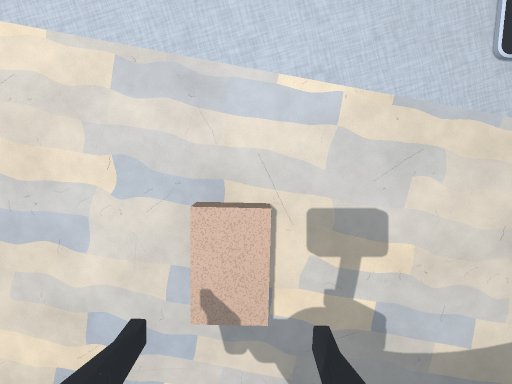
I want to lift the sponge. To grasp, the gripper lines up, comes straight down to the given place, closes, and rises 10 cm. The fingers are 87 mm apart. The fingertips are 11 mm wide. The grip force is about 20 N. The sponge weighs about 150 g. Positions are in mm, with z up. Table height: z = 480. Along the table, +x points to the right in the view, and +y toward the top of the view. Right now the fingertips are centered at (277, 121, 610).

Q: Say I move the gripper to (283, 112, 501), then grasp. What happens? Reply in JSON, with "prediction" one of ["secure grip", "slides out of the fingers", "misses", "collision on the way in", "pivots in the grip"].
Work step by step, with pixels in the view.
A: Open fingertips: (196, 273) and (296, 277)
Their height above the table: 21 mm
Way in: a finger hits the sponge at (190, 269).
Answer: {"prediction": "collision on the way in"}

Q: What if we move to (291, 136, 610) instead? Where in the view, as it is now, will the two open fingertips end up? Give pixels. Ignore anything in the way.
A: (171, 305) and (339, 311)

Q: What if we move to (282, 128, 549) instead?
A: (181, 276) and (304, 280)
